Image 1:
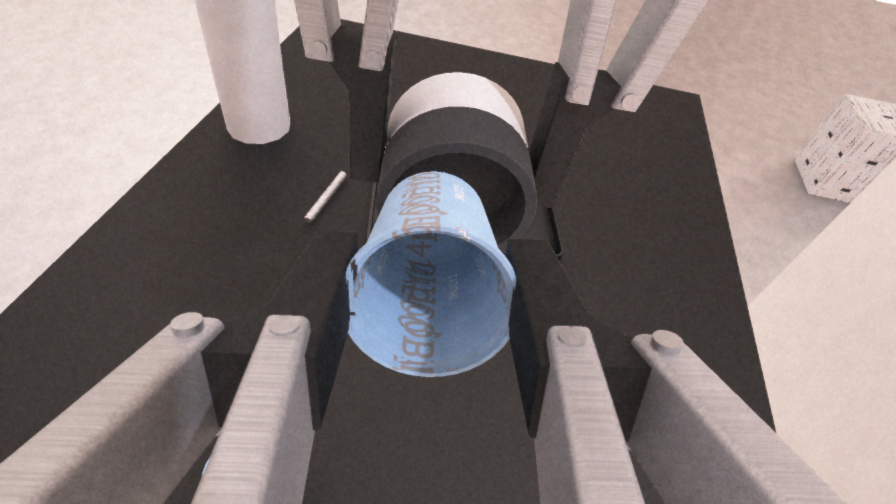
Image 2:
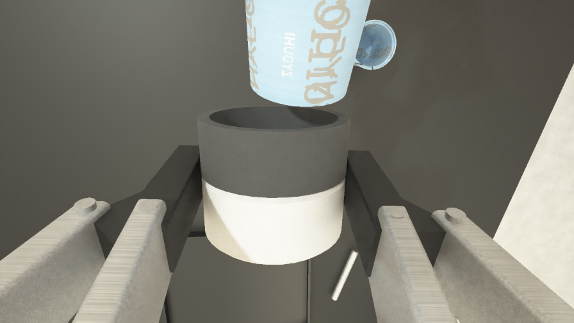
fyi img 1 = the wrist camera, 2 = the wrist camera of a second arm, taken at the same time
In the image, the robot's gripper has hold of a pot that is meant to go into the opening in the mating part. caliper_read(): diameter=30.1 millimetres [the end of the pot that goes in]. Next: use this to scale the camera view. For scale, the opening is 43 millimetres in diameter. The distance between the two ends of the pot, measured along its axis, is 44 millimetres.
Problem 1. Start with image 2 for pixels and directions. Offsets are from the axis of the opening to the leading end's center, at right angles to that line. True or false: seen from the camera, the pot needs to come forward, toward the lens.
False
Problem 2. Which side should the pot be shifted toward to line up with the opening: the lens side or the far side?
the far side
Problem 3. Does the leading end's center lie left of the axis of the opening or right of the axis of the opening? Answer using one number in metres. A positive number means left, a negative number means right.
-0.0077
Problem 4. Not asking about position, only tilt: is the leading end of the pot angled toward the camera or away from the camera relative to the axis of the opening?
away
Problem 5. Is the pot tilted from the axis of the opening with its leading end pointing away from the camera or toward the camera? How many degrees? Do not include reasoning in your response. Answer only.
away, 18.6°
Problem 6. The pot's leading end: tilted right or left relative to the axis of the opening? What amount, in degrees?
left, 2.9°
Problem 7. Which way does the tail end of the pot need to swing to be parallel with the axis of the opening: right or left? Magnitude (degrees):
left, 2.9°
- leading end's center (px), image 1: (433, 221)
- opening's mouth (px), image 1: (456, 209)
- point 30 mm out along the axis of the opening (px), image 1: (457, 283)
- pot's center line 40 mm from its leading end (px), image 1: (430, 296)
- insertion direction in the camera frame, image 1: [0.01, -0.73, 0.69]
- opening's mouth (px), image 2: (274, 115)
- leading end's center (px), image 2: (298, 84)
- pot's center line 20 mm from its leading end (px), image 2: (305, 16)
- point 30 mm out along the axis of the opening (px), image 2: (274, 18)
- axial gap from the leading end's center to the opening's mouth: 0.0105 m
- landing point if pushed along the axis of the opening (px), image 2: (297, 117)
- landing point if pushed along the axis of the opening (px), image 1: (434, 197)
